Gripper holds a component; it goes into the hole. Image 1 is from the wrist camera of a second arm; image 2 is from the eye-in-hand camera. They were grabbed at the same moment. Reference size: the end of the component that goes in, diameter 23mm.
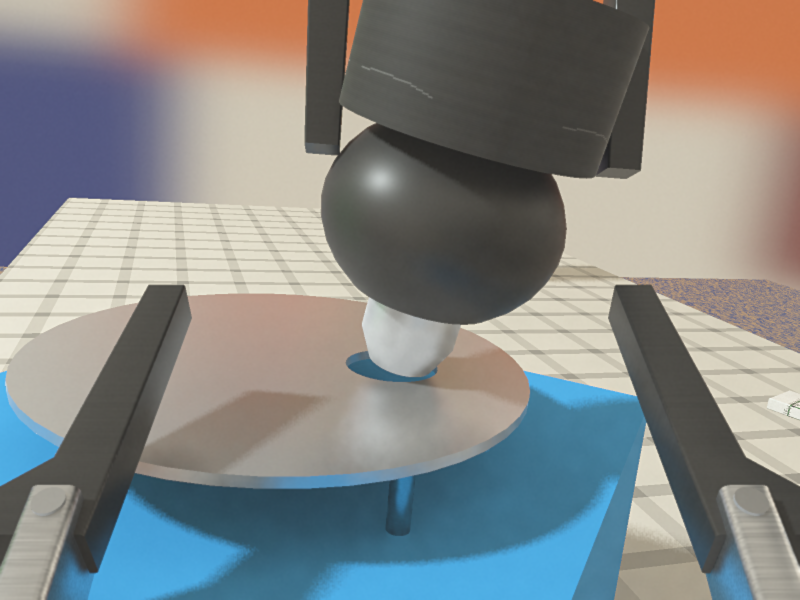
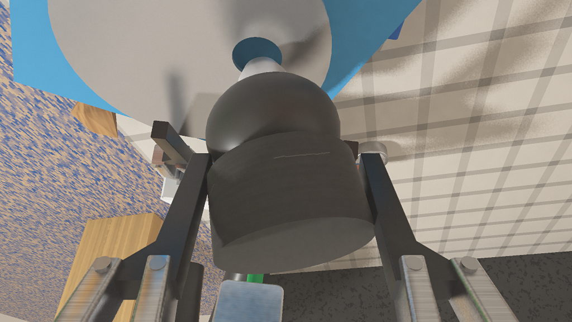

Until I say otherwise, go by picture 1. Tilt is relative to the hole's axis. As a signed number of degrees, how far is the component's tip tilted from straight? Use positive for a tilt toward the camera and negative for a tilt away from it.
-5°
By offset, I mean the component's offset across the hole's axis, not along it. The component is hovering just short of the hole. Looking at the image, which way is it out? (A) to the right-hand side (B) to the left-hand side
A
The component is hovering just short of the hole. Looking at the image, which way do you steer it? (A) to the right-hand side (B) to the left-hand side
B
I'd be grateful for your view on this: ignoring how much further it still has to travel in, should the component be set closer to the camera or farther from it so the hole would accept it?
farther
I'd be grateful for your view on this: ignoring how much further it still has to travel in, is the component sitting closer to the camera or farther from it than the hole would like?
closer
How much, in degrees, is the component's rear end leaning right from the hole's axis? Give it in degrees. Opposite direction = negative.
11
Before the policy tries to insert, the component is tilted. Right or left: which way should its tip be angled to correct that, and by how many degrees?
Right, 11 degrees
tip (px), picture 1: x=400, y=361
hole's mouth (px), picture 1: x=391, y=365
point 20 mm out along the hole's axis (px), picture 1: x=398, y=287
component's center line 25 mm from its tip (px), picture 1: x=428, y=267
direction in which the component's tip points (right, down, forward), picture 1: [-0.26, 0.91, 0.33]
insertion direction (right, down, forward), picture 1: [-0.08, 0.96, 0.25]
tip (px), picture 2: x=260, y=69
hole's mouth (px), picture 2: x=257, y=58
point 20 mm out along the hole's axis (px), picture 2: x=255, y=88
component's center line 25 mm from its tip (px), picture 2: x=269, y=111
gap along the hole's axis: 2.7 mm
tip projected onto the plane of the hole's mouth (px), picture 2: x=261, y=65
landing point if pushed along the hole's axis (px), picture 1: x=399, y=371
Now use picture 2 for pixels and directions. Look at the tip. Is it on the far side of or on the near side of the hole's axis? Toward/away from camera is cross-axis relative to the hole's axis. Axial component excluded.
far side
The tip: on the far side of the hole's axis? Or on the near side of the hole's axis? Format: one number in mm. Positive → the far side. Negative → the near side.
4.1
